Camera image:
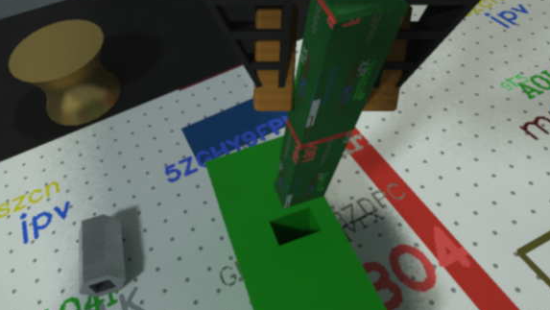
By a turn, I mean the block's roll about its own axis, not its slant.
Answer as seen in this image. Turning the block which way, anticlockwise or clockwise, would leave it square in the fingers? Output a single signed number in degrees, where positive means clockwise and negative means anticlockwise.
+19
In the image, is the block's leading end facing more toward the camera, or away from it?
Away
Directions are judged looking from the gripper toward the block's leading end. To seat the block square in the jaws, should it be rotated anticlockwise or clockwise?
Clockwise
